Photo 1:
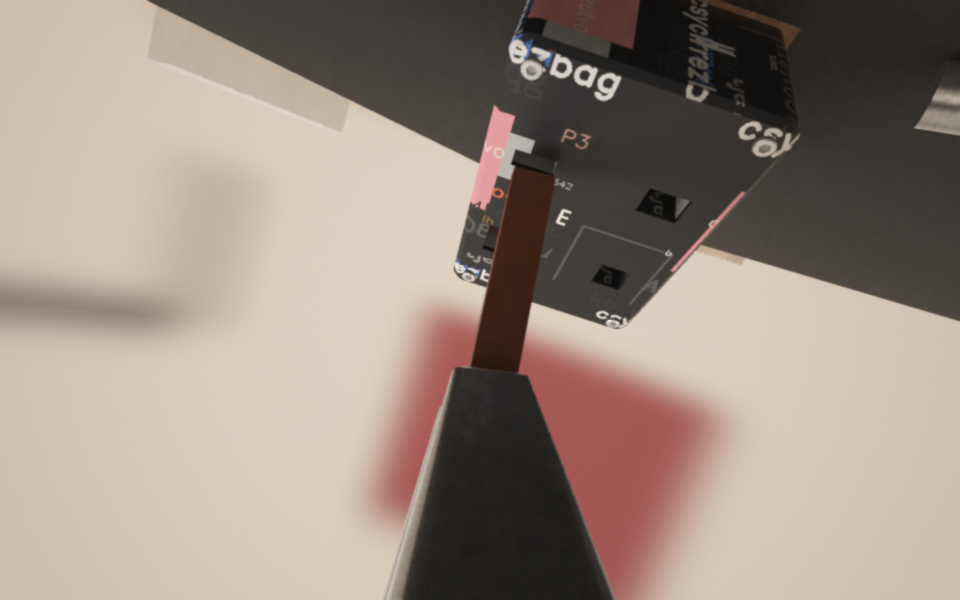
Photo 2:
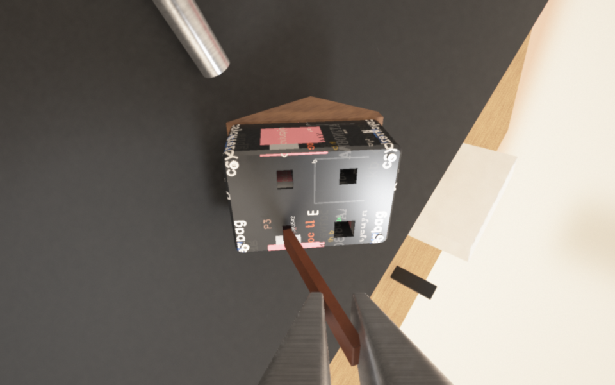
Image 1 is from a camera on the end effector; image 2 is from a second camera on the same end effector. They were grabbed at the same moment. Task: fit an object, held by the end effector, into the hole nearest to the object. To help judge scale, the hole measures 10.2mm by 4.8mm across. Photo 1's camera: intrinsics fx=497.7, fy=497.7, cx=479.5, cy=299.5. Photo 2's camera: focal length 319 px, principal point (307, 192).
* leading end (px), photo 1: (533, 174)
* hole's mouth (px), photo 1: (533, 163)
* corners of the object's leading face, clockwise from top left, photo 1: (516, 166), (553, 175), (550, 183), (513, 173)
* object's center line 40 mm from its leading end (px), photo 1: (498, 344)
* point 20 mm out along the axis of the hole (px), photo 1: (516, 226)
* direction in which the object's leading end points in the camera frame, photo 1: [0.21, -0.93, 0.29]
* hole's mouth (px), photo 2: (287, 233)
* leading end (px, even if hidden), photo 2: (287, 237)
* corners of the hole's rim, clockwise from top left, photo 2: (282, 225), (291, 224), (292, 240), (283, 241)
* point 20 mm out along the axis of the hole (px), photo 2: (289, 260)
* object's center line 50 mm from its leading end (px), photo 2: (329, 307)
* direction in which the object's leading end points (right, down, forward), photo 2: [-0.37, -0.42, 0.83]
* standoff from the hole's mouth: 4 mm
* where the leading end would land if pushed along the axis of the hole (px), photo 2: (286, 232)
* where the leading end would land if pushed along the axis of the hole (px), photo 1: (536, 163)
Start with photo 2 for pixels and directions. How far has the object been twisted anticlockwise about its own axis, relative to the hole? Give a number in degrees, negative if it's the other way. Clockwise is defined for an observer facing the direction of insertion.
0
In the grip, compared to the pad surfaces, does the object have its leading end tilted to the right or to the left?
left
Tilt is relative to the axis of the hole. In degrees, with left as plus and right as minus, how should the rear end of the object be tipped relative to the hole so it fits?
+16°
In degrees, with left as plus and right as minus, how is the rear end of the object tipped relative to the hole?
-16°
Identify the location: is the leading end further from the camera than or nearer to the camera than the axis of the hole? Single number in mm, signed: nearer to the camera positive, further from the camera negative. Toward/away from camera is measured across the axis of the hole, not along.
1
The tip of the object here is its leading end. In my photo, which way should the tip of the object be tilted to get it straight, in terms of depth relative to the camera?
Toward the camera
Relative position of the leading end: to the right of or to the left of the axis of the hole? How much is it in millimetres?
0 mm
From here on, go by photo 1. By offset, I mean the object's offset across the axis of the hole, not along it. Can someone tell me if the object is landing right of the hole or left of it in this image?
It's landing right of it.
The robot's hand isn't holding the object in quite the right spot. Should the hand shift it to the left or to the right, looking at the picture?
It should shift it to the left.
